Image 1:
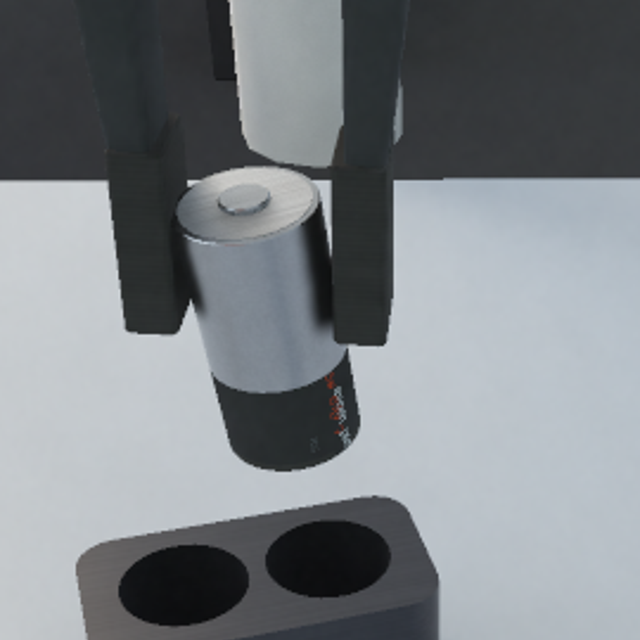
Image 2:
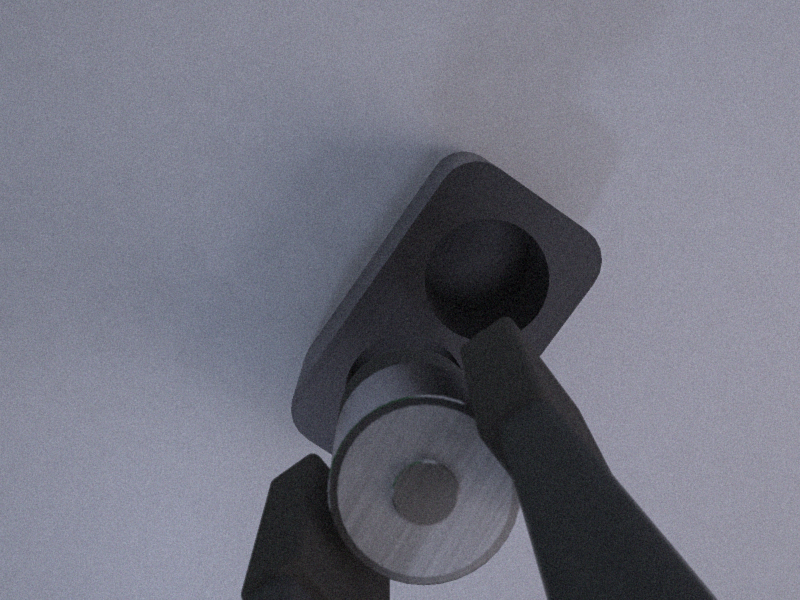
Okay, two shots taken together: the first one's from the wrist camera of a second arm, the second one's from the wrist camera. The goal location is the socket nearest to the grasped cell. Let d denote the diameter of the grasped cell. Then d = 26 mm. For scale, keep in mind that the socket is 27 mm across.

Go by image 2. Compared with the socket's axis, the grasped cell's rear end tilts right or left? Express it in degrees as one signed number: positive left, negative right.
-1

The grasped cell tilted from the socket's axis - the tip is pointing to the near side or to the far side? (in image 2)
far side

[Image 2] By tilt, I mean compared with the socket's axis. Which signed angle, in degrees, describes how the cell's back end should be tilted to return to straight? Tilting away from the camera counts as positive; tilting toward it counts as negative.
+7°

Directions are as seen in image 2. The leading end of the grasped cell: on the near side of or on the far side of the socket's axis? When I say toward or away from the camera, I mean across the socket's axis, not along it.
near side

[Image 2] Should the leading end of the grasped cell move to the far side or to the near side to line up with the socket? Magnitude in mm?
7 mm to the far side
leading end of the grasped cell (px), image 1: [295, 429]
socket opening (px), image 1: [328, 557]
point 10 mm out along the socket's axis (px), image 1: [325, 520]
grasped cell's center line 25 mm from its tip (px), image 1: [271, 324]
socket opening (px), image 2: [405, 393]
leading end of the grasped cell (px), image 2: [409, 417]
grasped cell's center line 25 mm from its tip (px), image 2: [416, 448]
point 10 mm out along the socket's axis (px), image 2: [406, 407]
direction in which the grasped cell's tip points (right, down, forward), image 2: [-0.04, -0.09, 1.00]
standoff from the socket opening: 37 mm
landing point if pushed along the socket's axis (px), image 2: [405, 364]
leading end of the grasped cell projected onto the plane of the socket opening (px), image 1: [307, 573]

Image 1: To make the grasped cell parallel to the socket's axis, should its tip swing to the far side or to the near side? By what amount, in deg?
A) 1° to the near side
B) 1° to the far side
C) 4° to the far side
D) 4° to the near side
D

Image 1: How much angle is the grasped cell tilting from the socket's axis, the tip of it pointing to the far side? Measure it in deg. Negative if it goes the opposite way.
4

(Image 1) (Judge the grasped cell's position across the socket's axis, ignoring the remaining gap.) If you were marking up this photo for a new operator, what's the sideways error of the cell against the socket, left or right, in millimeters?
Left, 5 mm

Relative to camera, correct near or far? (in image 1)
Far

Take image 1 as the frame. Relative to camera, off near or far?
Near
